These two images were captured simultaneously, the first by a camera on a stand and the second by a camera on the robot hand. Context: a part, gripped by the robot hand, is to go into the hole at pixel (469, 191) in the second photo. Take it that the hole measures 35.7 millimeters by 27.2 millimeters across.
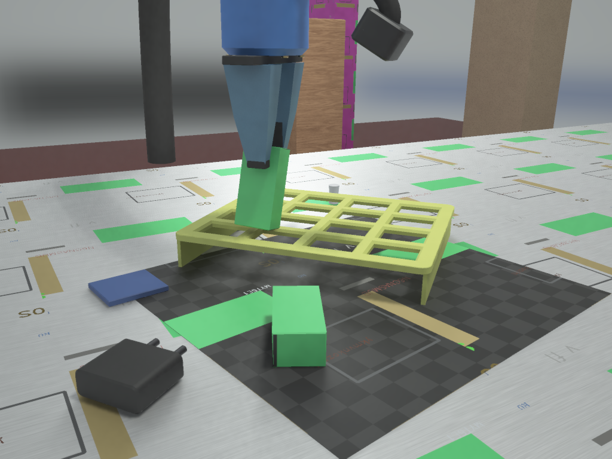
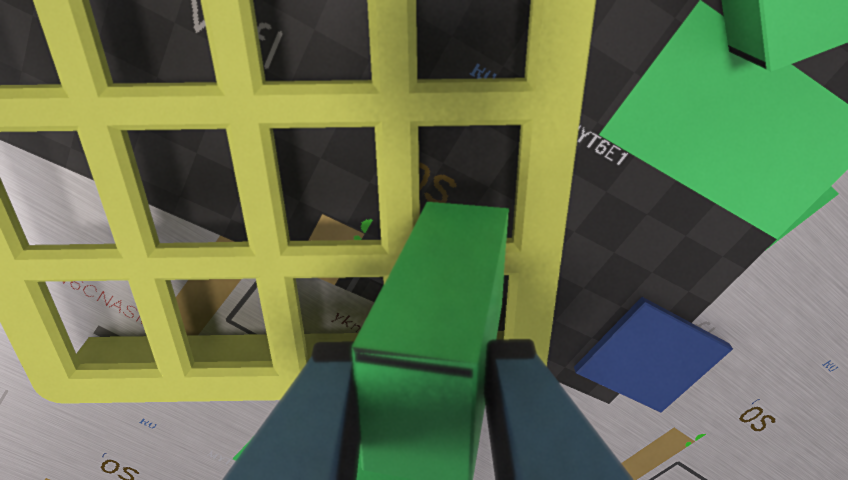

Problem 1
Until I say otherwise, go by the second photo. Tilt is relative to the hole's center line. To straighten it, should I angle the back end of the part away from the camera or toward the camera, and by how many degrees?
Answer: Away from the camera, 5 degrees
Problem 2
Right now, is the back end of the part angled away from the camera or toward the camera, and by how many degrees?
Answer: Toward the camera, 5 degrees
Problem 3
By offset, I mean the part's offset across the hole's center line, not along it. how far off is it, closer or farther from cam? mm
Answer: farther, 16.6 mm
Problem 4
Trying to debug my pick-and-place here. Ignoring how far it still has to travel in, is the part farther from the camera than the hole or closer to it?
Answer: Farther
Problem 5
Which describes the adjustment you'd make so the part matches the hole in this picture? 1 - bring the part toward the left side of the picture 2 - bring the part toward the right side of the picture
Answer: 2
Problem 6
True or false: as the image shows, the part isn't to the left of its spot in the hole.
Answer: False
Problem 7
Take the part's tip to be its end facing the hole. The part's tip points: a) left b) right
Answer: b
